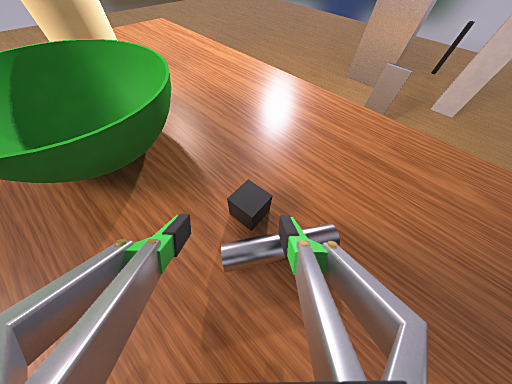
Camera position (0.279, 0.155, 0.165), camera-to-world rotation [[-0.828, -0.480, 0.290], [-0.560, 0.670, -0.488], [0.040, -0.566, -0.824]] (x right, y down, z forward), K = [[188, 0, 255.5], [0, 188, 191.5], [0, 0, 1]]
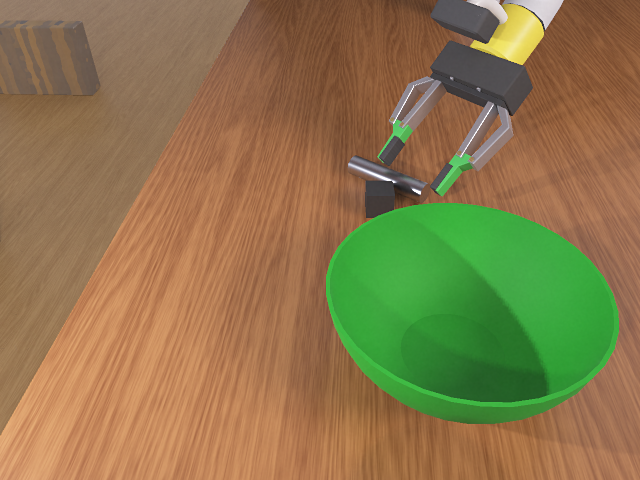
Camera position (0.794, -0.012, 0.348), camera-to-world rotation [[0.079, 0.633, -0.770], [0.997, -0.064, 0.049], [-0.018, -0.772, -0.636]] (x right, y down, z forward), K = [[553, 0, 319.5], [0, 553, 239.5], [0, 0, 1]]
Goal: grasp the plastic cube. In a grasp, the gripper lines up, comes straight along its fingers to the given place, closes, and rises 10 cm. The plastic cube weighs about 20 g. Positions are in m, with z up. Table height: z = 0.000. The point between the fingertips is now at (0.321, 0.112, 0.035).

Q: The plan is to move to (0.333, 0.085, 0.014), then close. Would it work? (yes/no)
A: yes

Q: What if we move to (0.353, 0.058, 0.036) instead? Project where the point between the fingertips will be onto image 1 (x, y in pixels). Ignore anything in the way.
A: (243, 162)

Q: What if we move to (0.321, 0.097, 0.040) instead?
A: (247, 207)

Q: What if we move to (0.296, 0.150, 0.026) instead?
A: (230, 296)
